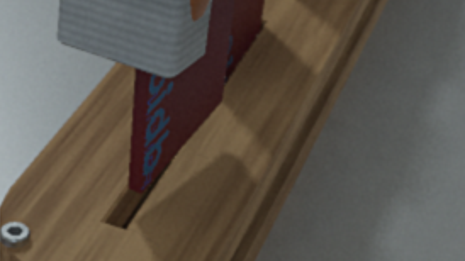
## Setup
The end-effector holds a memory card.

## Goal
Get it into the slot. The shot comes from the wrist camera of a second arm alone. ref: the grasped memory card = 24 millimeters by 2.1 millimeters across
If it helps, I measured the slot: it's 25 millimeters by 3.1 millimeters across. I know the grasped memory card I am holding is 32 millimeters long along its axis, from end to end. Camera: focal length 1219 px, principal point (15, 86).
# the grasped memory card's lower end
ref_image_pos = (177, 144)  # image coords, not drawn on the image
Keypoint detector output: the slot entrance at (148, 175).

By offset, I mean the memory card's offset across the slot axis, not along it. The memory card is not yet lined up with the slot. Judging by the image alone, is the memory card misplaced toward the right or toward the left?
Toward the right
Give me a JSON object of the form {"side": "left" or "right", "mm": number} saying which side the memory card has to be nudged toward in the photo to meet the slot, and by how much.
{"side": "left", "mm": 3.5}
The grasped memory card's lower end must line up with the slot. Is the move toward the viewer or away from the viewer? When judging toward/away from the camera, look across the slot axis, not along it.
Toward
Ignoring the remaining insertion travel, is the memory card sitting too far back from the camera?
Yes.
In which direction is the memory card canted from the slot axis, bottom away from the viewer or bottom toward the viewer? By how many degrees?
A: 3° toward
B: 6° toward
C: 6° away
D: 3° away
C
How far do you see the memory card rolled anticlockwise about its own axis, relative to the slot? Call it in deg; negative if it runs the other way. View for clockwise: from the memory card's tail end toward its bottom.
-8
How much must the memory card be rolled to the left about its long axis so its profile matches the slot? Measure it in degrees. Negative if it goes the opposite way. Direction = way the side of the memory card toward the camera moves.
-8
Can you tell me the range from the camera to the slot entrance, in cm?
17.4 cm
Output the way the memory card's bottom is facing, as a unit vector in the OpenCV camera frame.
[0.01, 0.79, 0.61]
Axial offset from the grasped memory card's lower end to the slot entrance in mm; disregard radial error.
4.0 mm
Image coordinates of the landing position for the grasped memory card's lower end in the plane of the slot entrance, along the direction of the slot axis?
(174, 167)
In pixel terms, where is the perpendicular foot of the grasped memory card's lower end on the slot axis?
(150, 152)
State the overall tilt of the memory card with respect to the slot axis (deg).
7
